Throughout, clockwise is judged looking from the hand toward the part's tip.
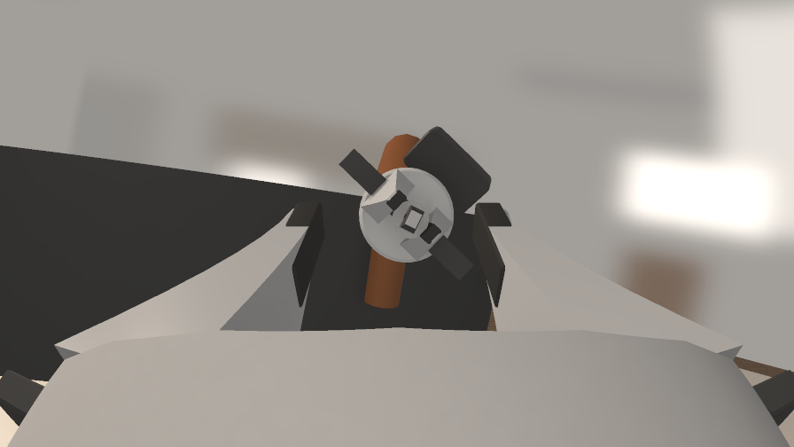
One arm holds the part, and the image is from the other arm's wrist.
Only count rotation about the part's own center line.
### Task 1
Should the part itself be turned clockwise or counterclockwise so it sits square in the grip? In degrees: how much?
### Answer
17° counterclockwise

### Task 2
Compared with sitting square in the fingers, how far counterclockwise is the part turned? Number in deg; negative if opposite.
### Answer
-17
